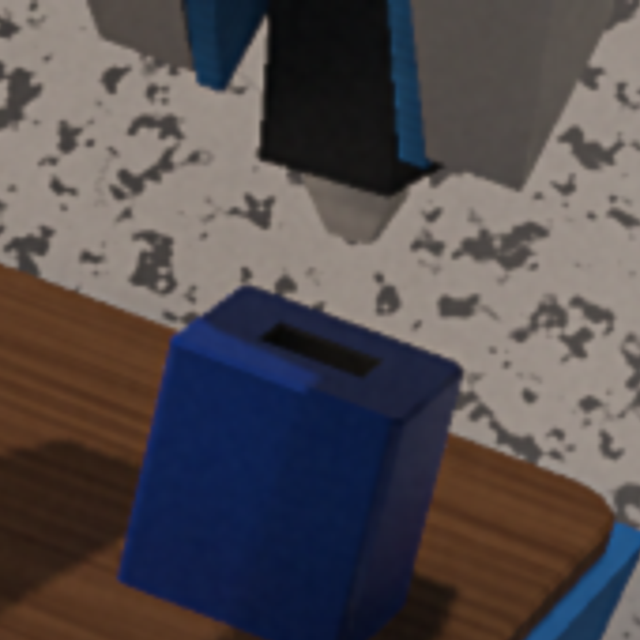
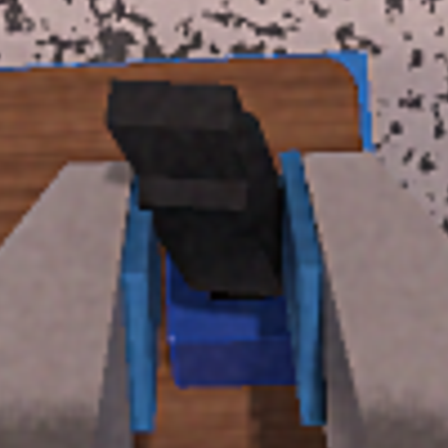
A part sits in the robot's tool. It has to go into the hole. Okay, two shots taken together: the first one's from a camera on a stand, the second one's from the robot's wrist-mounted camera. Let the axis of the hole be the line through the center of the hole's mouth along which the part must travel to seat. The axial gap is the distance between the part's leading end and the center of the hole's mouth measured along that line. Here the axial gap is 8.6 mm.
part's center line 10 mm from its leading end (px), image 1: (364, 86)
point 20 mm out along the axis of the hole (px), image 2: (241, 214)
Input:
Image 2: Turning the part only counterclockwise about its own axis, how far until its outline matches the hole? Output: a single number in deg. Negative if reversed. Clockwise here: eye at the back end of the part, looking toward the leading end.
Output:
+8.9
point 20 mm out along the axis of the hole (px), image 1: (390, 61)
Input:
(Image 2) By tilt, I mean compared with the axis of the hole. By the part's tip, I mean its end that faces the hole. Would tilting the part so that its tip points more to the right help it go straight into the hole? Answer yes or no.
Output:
no
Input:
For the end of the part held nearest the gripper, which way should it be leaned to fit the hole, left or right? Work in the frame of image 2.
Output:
right
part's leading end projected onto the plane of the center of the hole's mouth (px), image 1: (323, 358)
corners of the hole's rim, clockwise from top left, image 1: (262, 339), (282, 323), (379, 360), (360, 376)
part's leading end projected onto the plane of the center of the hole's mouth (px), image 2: (248, 292)
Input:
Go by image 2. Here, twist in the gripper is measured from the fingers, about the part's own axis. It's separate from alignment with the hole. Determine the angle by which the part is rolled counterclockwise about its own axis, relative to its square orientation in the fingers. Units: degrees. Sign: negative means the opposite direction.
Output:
-8.7
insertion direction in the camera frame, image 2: [0.04, 0.33, 0.94]
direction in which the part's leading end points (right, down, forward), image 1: [-0.10, 0.87, 0.49]
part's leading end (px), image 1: (352, 236)
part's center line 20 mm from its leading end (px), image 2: (218, 203)
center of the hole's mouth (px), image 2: (242, 282)
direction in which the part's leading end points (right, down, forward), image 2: [0.18, 0.28, 0.94]
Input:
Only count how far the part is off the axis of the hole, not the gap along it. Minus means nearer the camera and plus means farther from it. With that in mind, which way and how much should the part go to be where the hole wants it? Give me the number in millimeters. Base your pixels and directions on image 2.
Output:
+1.1 mm
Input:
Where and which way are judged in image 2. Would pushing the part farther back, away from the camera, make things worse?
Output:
No
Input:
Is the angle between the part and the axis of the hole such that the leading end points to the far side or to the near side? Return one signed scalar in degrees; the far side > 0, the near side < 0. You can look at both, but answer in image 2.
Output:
+3.1
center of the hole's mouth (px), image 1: (320, 349)
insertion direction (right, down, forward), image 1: [-0.25, 0.84, 0.48]
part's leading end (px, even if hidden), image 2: (248, 265)
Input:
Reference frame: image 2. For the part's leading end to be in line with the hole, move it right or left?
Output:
left
